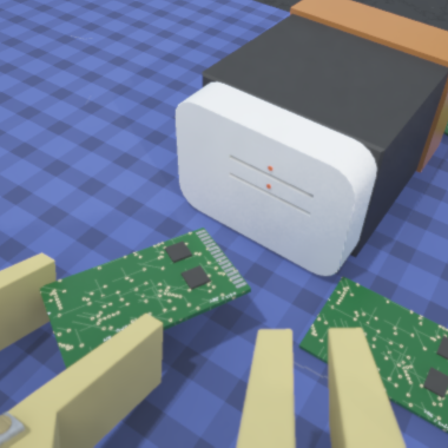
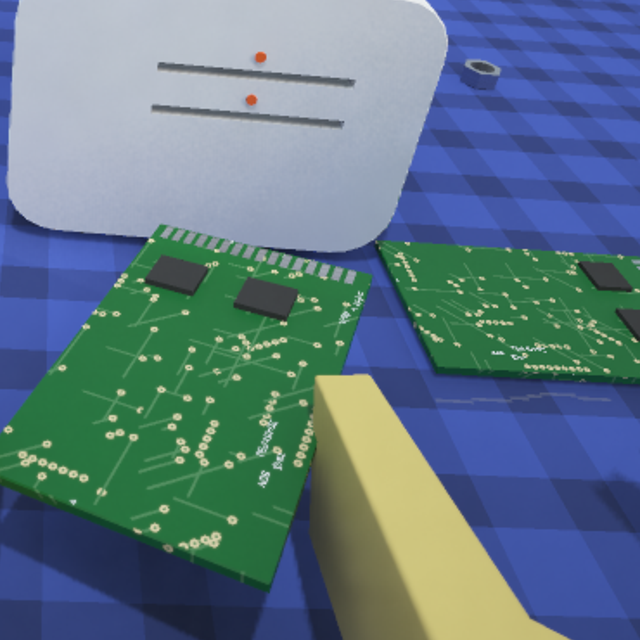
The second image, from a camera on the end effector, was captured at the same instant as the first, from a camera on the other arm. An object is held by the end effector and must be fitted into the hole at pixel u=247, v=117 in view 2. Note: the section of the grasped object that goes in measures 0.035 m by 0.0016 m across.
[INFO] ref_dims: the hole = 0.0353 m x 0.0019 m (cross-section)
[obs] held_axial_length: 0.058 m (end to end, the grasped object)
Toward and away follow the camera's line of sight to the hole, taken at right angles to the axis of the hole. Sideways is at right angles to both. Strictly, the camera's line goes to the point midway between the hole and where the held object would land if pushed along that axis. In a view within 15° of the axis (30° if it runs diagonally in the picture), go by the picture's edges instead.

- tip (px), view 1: (226, 257)
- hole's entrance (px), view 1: (268, 193)
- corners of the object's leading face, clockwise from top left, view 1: (203, 227), (251, 288), (251, 291), (204, 230)
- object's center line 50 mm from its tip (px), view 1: (79, 316)
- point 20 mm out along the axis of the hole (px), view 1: (236, 226)
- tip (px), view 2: (261, 251)
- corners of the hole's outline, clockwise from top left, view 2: (151, 104), (344, 121), (341, 130), (150, 113)
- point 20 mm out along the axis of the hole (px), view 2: (265, 178)
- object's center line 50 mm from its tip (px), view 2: (140, 473)
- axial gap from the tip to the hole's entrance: 25.8 mm
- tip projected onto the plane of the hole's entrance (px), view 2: (239, 165)
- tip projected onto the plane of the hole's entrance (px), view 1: (267, 213)
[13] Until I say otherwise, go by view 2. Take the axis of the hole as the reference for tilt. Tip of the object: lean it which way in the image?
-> Left
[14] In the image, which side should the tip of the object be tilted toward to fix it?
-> Left
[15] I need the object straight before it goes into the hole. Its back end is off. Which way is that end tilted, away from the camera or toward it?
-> Toward the camera.
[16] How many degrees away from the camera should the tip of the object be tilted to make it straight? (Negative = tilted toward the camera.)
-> -12°
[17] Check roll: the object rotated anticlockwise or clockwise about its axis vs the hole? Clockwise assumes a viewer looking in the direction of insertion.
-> anticlockwise
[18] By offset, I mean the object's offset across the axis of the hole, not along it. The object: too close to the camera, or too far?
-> Too far
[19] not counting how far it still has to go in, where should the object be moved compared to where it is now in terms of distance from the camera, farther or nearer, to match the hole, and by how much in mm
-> nearer, 9.7 mm
